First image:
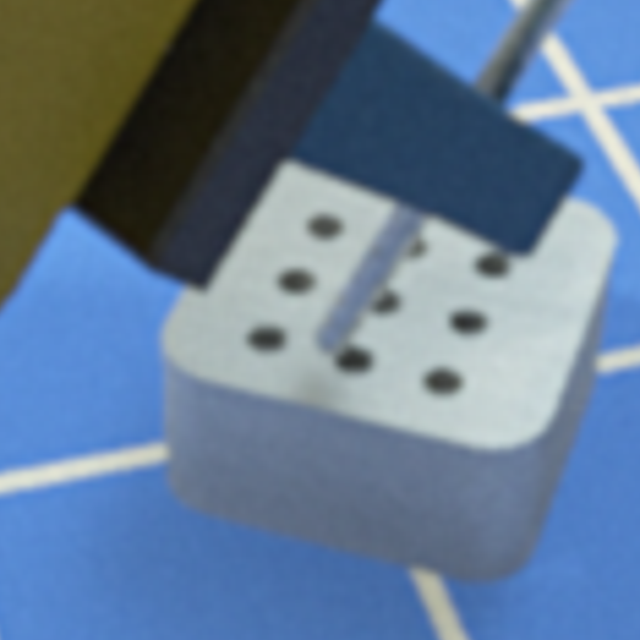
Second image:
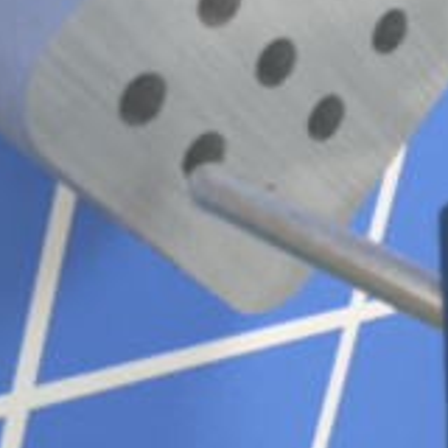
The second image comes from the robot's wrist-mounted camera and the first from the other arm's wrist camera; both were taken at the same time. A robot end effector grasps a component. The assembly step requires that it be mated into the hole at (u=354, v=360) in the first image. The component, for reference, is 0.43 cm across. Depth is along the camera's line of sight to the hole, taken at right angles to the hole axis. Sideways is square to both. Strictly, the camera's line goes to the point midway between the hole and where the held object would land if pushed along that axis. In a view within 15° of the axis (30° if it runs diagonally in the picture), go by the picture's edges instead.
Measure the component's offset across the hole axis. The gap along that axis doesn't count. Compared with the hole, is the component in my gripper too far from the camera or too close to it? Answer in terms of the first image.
It's too close to the camera.
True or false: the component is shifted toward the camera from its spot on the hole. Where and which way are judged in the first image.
True
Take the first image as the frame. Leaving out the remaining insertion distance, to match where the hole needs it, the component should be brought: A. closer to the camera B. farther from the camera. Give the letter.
B
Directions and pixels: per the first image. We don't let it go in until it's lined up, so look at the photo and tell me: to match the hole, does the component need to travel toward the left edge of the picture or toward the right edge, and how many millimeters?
Toward the right edge, 3.6 mm
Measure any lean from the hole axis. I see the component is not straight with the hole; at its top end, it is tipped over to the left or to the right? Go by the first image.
It is tipped to the right.
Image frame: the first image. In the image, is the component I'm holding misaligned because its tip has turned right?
No
